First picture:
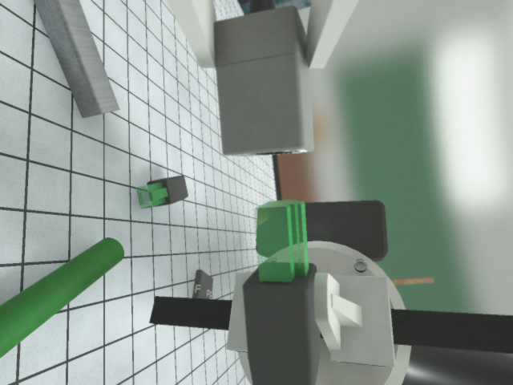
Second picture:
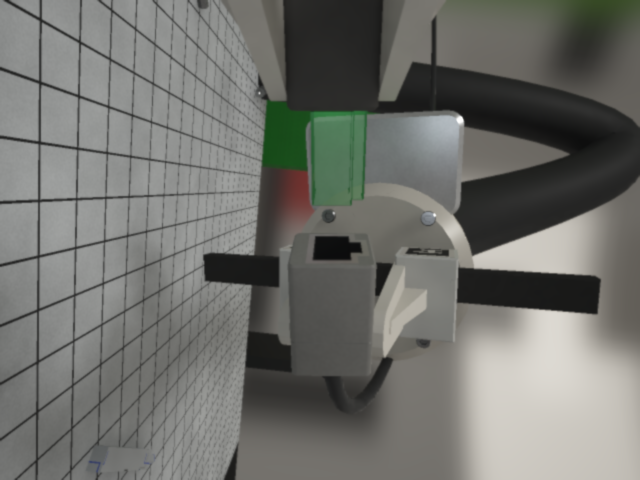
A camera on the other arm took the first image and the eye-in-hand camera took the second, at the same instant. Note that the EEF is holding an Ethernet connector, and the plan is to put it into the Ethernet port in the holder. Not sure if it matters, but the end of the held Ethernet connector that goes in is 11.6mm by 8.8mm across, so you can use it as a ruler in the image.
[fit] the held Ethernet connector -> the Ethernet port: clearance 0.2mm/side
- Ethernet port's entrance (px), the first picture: (271,153)
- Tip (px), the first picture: (277,203)
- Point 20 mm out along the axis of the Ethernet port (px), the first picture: (278,249)
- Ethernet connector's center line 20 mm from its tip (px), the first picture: (283,295)
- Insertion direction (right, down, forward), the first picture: [-0.07, -0.99, -0.08]
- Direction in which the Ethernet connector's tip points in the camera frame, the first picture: [-0.07, -0.99, -0.08]
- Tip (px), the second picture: (331,196)
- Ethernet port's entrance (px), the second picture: (332,247)
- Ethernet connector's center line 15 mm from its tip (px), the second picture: (332,108)
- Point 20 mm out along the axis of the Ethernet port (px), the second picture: (332,141)
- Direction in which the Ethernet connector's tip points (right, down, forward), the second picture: [0.00, 0.93, 0.37]
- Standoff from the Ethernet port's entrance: 10.6 mm
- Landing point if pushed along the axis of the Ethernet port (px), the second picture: (331,251)
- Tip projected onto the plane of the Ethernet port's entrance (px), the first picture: (273,153)
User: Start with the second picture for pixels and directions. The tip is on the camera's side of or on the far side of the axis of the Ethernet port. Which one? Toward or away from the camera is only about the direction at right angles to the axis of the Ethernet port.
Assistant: Camera's side
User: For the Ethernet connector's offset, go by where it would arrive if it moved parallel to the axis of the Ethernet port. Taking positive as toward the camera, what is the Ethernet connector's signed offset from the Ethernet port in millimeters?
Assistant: +1.8 mm
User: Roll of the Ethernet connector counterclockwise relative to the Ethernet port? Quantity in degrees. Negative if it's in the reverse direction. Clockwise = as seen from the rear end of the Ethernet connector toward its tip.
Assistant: 0
